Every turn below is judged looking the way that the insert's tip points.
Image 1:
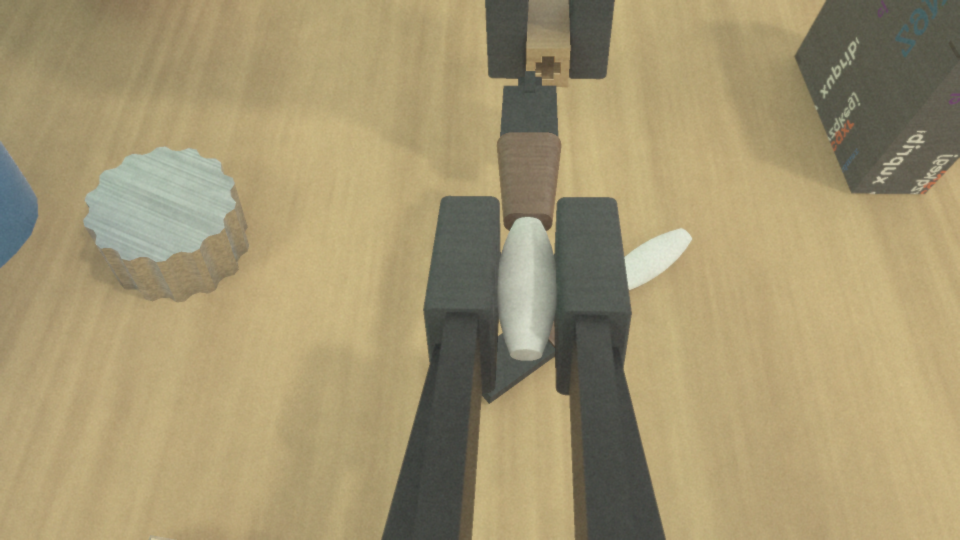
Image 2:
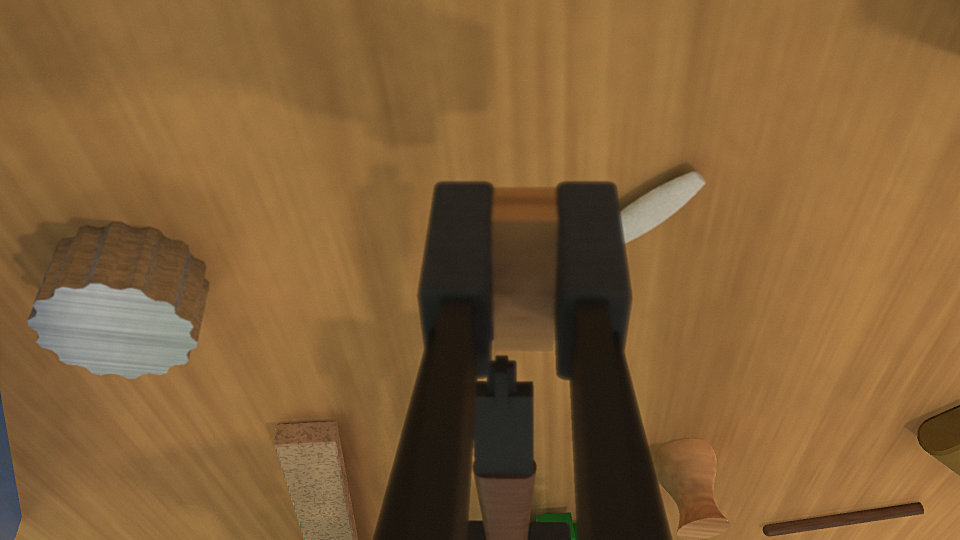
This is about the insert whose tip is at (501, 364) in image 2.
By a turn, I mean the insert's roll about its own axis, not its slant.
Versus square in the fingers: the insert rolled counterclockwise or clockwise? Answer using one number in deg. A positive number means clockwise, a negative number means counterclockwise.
0
